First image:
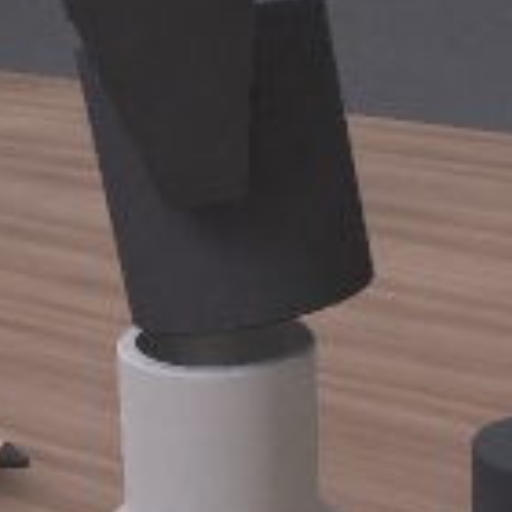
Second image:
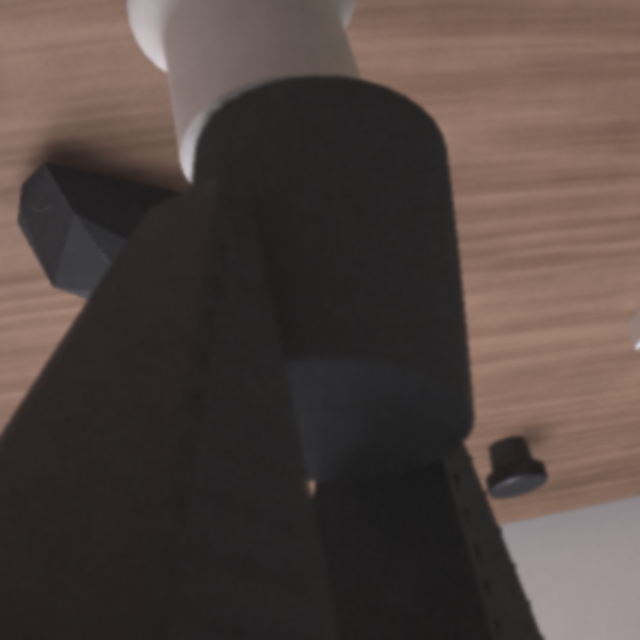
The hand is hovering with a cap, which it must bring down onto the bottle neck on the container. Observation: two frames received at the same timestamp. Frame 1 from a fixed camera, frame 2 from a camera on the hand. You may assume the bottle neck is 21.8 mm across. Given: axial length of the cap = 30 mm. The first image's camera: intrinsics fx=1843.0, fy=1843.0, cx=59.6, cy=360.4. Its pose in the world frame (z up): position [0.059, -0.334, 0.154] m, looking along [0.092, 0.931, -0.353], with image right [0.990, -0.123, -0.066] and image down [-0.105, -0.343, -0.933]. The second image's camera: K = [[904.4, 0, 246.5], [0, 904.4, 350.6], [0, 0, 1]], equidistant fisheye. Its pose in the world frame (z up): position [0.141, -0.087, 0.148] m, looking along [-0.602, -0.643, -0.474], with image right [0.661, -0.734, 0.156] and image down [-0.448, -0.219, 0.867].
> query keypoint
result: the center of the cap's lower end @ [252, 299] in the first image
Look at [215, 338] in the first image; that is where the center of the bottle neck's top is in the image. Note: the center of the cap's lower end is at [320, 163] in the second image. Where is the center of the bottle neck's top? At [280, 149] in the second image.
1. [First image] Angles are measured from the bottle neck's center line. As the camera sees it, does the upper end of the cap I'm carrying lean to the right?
No
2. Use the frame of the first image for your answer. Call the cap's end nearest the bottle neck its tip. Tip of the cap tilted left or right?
Right
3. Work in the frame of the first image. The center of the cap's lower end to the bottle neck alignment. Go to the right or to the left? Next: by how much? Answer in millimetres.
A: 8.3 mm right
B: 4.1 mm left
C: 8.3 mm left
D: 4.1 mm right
B
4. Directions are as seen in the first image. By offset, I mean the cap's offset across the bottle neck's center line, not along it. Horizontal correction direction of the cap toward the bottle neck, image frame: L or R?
L
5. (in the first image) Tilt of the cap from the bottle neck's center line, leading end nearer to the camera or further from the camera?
Nearer
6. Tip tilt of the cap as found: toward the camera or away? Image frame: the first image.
As found, the tip is tilted 6° toward the camera.
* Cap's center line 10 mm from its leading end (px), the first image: [234, 209]
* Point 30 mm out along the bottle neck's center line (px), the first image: [205, 67]
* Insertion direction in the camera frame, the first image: [0.07, 0.93, 0.35]
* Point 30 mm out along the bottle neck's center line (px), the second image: [337, 395]
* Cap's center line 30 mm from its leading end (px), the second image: [322, 428]
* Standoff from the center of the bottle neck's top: 4.5 mm
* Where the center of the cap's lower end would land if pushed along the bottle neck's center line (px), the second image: [312, 132]
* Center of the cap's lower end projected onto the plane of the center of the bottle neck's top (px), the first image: [253, 337]
